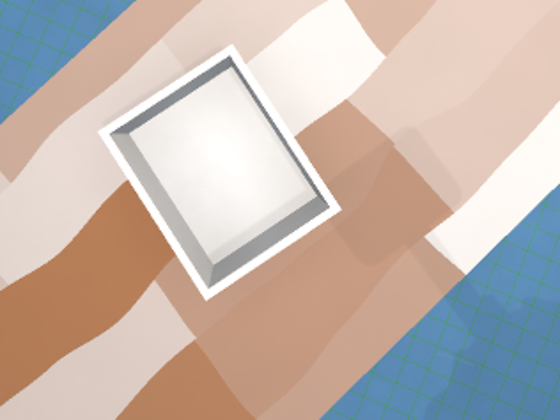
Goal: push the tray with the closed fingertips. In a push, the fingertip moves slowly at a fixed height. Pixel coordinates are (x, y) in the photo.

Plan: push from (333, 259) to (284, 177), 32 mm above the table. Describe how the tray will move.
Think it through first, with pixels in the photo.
In the photo, it goes mostly up.
The center of mass is at (221, 166).
The push's line passes right of the center of mass.
Pushing up, right of the center of mass, turns it counterclockwise.
Answer: It slides, and turns counterclockwise by about 15° (seen from above).
